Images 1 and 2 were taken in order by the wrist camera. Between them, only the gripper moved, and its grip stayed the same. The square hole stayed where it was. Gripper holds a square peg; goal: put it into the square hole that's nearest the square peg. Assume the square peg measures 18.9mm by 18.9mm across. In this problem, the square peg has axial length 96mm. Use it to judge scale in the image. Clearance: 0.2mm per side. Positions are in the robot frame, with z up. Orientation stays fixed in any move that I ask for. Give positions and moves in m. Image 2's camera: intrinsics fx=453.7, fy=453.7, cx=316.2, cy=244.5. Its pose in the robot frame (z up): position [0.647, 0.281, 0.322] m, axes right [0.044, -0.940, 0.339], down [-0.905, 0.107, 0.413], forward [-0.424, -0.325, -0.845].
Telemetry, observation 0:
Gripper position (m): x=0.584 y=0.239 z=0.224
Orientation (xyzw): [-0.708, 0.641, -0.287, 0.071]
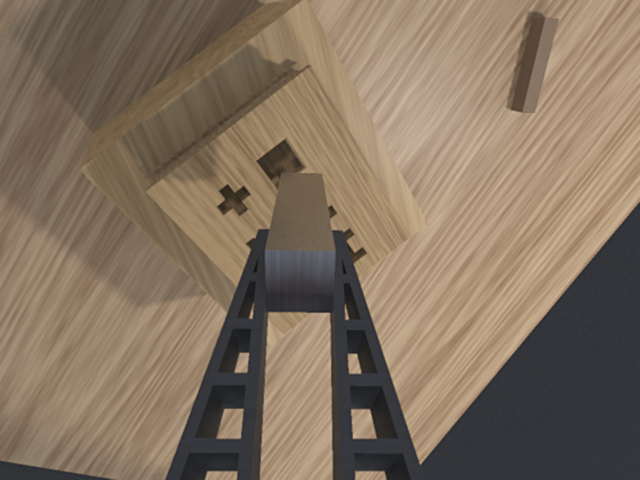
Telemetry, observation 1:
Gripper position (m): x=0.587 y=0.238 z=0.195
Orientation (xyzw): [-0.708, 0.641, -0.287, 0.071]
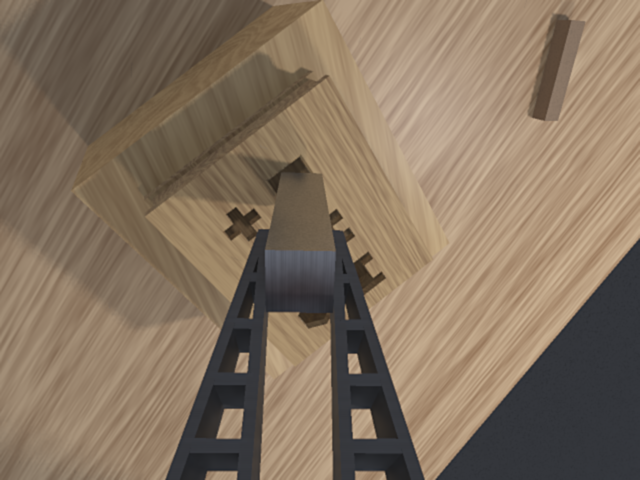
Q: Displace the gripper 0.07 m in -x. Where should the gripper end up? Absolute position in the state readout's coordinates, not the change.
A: x=0.517 y=0.238 z=0.195
